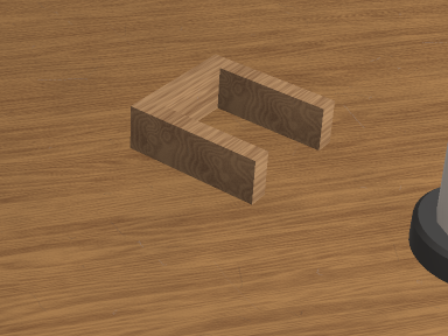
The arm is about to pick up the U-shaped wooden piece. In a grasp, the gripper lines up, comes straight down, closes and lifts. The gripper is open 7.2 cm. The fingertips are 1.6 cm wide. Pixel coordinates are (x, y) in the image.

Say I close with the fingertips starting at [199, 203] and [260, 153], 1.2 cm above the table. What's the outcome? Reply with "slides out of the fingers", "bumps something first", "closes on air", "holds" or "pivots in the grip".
holds
